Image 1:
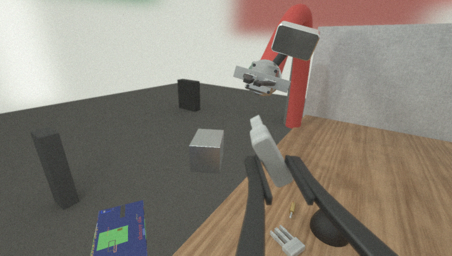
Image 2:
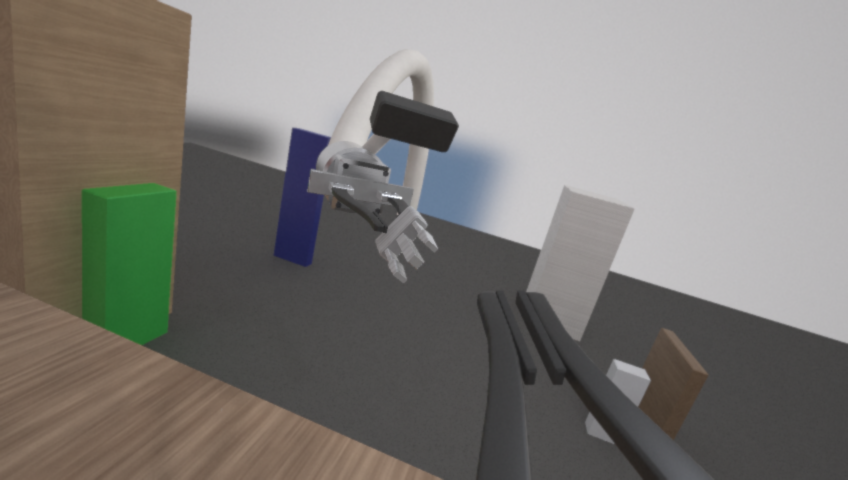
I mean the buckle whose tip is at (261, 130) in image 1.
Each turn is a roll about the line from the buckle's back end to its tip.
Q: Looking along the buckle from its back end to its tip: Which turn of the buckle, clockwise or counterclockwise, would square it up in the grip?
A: clockwise
